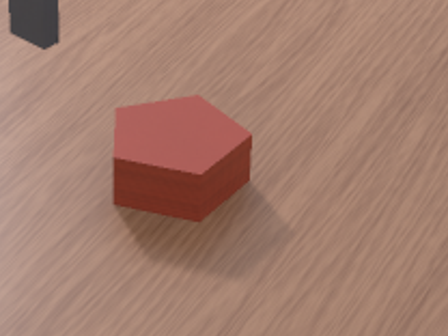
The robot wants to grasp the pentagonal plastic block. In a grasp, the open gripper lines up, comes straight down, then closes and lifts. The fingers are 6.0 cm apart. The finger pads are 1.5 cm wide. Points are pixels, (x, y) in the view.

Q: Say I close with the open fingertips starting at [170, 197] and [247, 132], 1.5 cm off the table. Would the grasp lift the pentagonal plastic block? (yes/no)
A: yes
